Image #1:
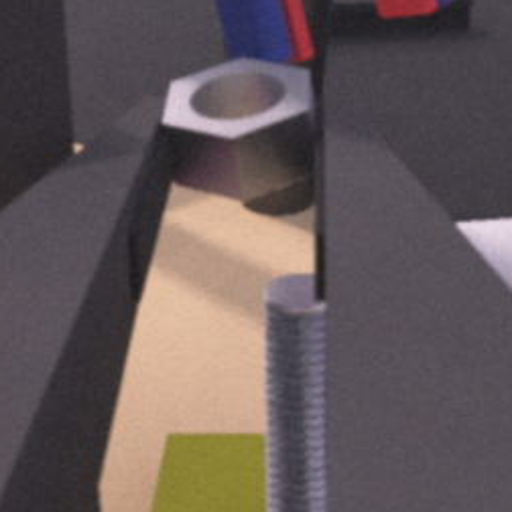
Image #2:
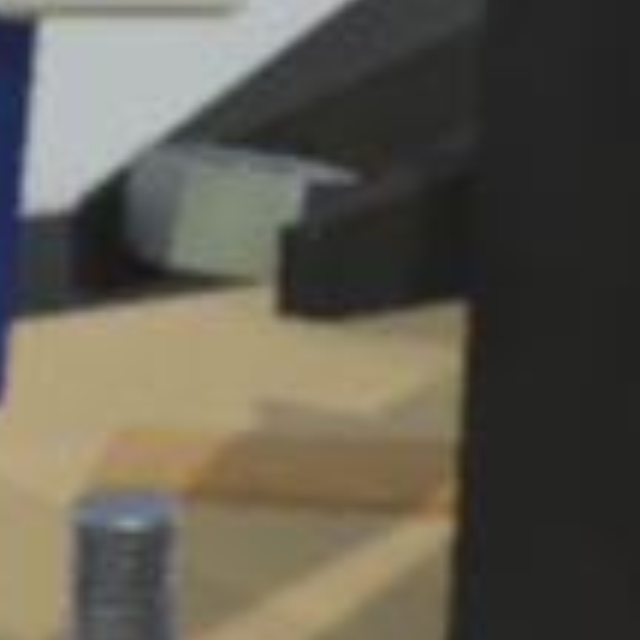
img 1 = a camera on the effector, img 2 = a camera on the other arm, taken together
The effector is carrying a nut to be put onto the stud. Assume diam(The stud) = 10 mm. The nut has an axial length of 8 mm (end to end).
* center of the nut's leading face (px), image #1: (247, 159)
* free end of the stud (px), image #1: (301, 289)
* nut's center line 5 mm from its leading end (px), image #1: (241, 122)
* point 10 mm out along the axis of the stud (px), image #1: (301, 218)
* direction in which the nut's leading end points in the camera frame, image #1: [0.11, 0.87, 0.49]
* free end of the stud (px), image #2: (123, 504)
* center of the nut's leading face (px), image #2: (227, 263)
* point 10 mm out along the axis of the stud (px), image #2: (123, 393)
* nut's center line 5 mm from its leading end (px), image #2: (238, 203)
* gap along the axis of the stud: 0.0207 m
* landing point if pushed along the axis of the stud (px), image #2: (222, 495)
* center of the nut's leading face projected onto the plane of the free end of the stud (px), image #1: (251, 315)
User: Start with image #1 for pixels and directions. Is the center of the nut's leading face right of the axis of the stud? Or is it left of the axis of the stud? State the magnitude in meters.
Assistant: left, 0.0063 m
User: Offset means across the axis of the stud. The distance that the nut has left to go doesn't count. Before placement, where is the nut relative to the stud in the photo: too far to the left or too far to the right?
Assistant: It's too far to the left.
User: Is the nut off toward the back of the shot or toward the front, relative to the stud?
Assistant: Toward the front
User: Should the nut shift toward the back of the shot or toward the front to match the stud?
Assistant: Toward the back
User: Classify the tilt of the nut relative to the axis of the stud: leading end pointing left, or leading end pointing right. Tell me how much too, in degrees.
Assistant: right, 6.5°
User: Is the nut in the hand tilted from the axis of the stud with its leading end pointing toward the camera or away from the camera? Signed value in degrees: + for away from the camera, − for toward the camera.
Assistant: 8.2
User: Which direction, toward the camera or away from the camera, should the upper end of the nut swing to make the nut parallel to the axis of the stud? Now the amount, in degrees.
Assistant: away, 8.2°
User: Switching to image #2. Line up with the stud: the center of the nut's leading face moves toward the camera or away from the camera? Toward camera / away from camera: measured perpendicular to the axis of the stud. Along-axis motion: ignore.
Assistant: toward
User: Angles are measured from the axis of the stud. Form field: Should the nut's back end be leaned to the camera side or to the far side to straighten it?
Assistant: The back end should be leaned 4.1° to the camera side.
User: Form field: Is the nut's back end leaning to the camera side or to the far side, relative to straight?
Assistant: The back end leans 4.1° to the far side.
